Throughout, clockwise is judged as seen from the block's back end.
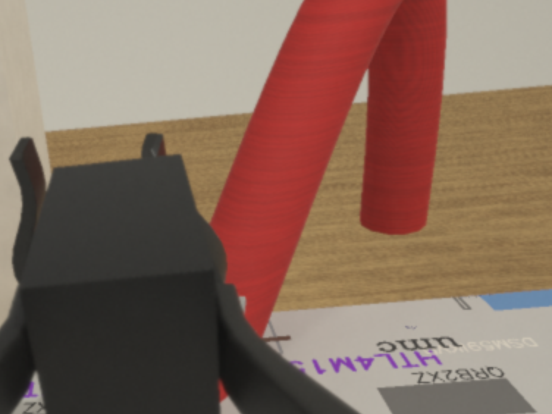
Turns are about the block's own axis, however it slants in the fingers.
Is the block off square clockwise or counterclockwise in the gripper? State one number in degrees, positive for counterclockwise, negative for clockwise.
6.1

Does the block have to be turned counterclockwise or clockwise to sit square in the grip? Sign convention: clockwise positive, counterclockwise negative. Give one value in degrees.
6.1
